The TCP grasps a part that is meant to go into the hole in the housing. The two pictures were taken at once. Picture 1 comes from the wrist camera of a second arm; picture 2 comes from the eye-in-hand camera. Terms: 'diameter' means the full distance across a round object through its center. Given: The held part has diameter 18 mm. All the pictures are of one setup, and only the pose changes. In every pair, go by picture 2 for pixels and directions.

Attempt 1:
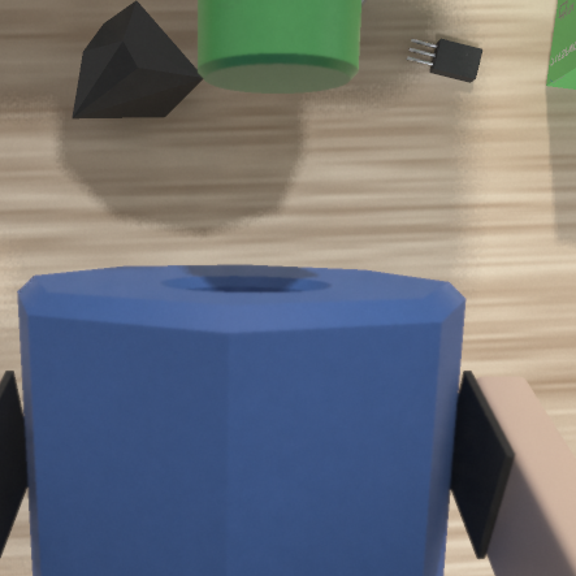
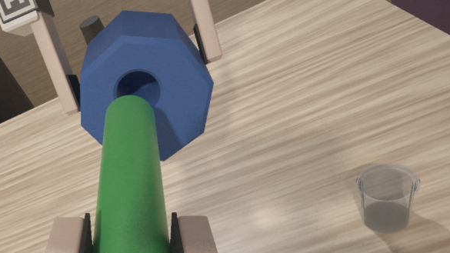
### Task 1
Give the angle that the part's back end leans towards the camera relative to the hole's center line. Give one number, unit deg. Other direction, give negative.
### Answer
0

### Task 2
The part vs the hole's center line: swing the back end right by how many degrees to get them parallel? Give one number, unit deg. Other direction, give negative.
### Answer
0

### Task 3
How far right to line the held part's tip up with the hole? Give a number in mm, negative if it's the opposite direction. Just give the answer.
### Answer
+3.6

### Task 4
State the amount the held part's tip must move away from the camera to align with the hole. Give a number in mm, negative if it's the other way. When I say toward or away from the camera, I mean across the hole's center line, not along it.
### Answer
+0.8
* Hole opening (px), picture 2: (138, 94)

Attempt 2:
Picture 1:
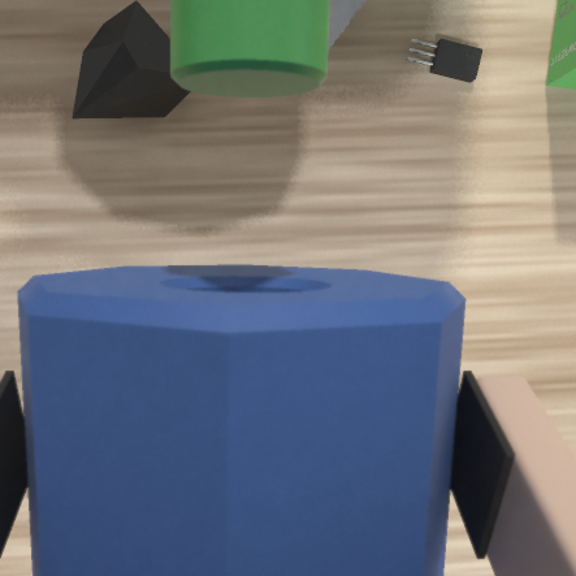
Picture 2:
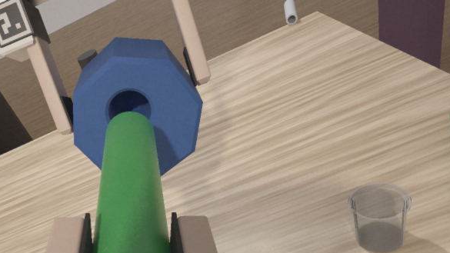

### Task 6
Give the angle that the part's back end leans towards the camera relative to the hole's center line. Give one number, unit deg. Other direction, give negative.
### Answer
0

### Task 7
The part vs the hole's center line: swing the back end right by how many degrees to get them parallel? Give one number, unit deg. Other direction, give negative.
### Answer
0

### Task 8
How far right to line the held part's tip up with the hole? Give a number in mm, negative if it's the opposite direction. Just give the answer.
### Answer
0.0

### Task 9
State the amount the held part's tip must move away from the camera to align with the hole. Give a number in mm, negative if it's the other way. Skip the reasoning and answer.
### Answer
0.0
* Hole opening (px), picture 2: (129, 112)
